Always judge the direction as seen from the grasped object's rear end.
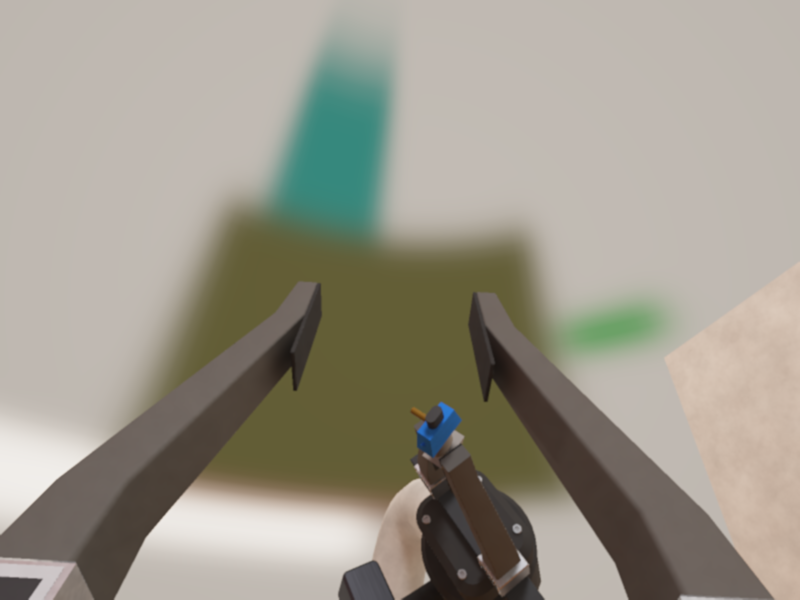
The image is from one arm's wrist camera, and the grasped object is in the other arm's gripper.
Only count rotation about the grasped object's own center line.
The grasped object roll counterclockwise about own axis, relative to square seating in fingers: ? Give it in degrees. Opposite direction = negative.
-17.8

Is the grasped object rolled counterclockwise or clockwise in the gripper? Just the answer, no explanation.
clockwise
